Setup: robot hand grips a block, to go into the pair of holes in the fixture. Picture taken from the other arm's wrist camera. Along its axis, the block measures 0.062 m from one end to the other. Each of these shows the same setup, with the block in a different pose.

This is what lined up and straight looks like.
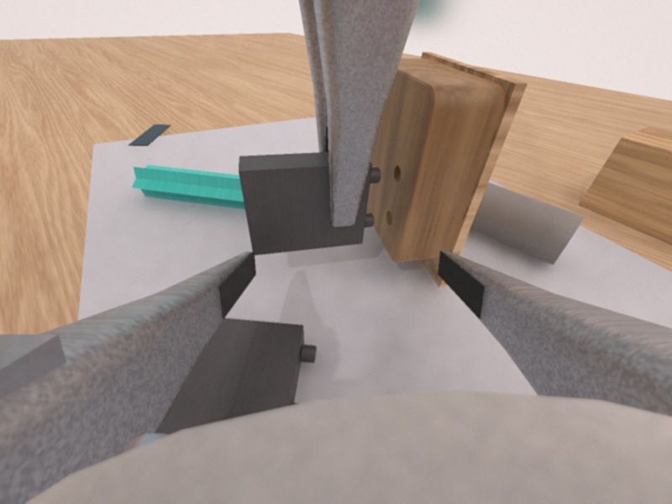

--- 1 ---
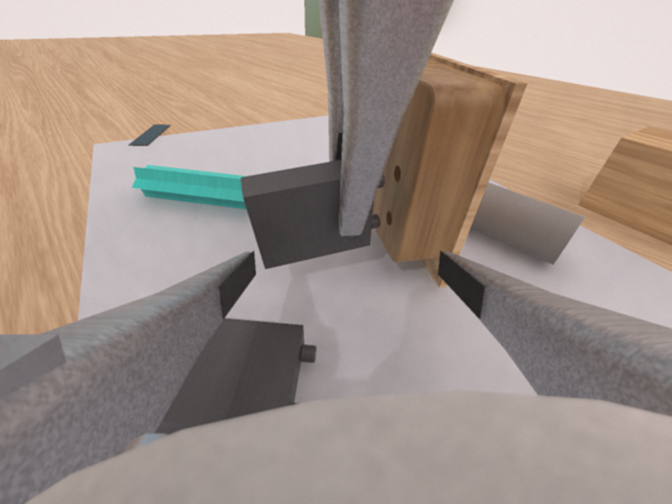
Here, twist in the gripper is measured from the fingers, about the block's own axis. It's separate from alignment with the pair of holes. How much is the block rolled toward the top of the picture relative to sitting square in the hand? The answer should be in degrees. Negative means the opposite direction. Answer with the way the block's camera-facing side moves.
-6
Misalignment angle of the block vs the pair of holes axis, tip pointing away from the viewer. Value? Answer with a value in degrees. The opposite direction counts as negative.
0
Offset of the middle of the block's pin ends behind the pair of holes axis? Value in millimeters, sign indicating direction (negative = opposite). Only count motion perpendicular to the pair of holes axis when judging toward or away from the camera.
-1.6
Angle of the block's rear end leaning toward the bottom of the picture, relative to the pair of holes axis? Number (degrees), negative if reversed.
+7
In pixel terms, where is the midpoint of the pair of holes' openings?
x=393, y=197
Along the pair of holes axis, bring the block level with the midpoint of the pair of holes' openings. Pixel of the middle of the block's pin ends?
x=394, y=200

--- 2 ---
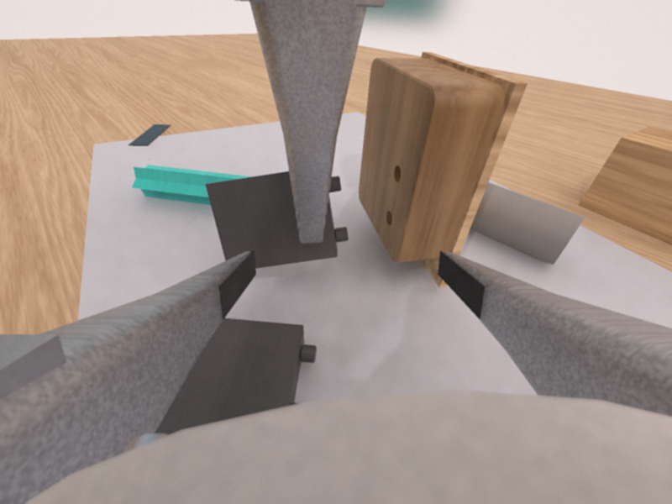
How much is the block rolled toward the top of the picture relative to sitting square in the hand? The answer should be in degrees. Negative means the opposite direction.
+24
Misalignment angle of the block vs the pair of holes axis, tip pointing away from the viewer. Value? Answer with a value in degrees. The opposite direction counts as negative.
-13
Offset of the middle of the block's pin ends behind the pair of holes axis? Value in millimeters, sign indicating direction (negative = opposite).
+2.4
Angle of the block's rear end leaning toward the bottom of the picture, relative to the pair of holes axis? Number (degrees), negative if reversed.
+4
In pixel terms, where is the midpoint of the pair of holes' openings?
x=393, y=197
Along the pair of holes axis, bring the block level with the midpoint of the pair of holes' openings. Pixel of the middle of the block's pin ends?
x=391, y=205

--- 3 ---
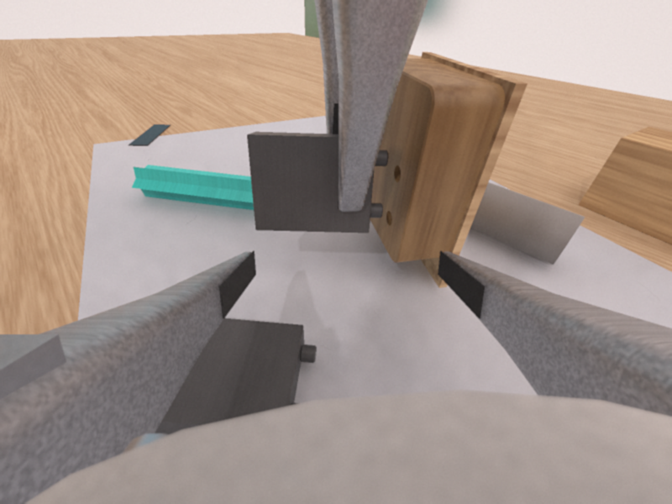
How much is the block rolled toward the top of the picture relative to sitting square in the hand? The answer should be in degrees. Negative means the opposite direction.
+14
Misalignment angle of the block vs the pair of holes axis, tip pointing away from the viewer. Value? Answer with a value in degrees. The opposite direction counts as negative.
-11
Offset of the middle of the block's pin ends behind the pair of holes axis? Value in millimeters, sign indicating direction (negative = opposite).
-4.3
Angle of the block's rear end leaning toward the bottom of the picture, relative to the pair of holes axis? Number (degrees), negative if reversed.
-6
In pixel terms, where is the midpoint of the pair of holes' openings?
x=393, y=197
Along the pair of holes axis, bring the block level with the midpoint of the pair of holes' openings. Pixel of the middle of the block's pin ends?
x=395, y=184

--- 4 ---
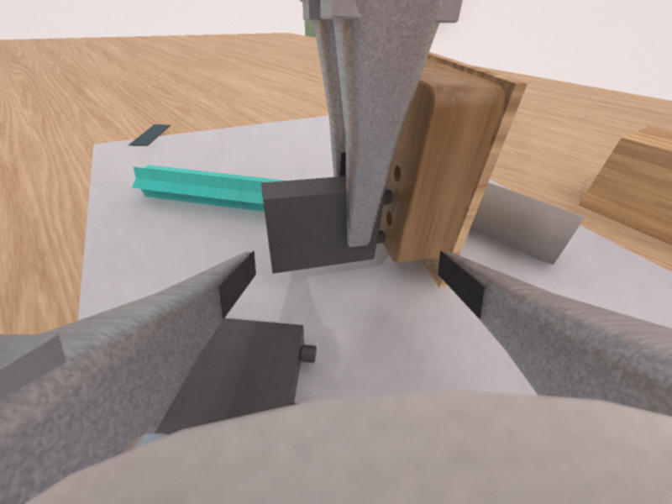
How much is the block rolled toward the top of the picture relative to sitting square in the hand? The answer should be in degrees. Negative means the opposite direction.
-5
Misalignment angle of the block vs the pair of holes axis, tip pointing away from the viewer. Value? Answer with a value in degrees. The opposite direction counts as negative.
+1
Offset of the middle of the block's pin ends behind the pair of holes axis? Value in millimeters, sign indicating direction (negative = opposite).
+6.7
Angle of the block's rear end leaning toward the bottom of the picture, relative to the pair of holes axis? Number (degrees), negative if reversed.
+1
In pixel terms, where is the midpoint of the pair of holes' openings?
x=393, y=197
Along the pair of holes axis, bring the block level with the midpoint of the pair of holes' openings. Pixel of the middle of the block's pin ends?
x=389, y=217

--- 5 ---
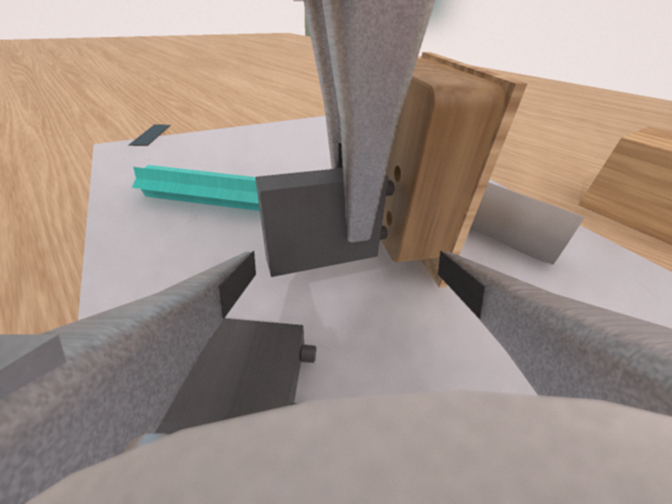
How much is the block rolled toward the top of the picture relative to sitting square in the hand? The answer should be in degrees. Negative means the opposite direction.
0
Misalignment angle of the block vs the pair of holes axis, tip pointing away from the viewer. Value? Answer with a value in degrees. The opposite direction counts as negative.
+6
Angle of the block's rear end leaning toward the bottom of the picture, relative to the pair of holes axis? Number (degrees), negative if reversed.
+3
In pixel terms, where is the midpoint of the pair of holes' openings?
x=393, y=197
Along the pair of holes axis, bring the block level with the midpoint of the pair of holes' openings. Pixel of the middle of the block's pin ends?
x=393, y=210

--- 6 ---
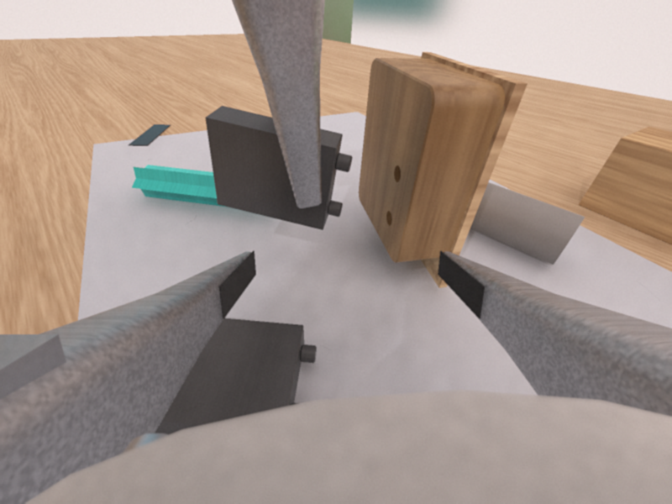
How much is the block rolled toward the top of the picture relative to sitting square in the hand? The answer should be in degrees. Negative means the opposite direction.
-6
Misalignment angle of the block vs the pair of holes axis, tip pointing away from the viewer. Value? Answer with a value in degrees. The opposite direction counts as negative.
-16
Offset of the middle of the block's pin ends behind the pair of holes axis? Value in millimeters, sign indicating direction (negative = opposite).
-4.3
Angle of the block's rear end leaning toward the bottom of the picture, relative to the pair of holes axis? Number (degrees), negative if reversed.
-18
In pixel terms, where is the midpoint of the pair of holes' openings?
x=393, y=197
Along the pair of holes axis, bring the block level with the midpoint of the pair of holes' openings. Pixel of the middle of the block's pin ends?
x=396, y=185

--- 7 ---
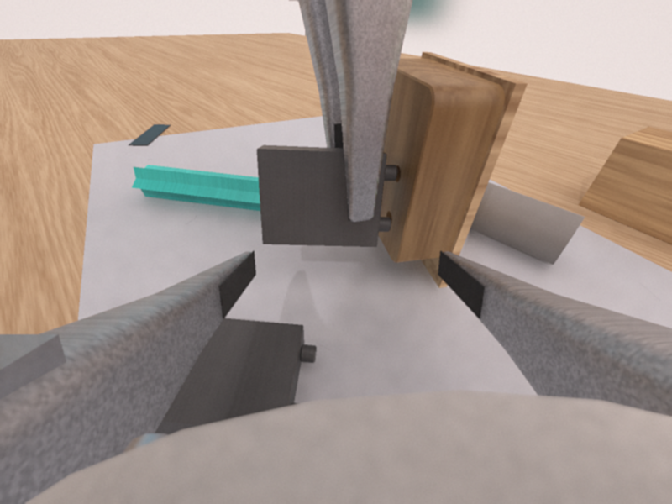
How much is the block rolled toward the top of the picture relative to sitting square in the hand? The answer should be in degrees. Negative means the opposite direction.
-1
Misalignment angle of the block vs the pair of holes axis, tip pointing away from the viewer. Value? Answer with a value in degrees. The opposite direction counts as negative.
-9
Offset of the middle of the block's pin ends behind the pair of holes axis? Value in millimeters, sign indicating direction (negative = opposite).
-6.2
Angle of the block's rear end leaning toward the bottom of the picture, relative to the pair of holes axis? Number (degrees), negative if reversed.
-6
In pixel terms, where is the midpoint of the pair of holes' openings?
x=393, y=197
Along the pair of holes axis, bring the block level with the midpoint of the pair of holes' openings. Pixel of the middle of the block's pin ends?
x=398, y=199
